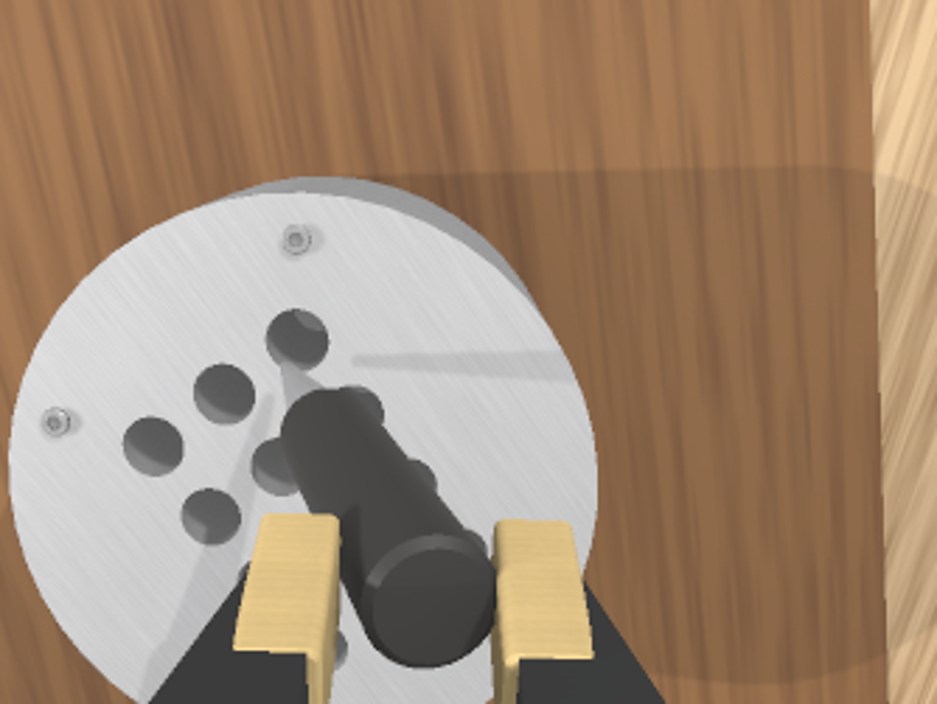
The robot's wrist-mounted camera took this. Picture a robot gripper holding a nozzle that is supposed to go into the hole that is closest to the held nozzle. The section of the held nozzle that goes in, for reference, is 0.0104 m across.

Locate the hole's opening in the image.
[297, 341]
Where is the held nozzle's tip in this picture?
[285, 366]
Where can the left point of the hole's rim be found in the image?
[265, 341]
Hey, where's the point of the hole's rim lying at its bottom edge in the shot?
[298, 372]
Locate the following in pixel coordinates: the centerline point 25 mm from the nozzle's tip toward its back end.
[306, 400]
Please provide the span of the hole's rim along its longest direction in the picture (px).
65
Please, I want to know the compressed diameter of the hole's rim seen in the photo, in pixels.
62
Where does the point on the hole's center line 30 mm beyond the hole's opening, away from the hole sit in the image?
[277, 374]
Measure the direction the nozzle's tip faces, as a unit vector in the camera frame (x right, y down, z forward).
[-0.24, -0.36, 0.90]
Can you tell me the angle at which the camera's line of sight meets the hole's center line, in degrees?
12
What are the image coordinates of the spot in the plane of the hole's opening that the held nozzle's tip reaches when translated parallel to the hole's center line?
[290, 359]
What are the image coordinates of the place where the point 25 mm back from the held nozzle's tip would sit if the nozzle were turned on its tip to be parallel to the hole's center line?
[268, 398]
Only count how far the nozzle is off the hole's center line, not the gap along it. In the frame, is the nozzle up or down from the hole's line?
It's down from the line in the frame.
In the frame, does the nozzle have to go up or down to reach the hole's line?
It has to go up in the frame.
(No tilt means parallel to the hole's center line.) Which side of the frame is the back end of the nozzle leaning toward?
Right
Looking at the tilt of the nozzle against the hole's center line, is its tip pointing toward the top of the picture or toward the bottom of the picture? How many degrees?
1° up
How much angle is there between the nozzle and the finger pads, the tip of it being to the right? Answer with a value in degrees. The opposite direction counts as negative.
-14
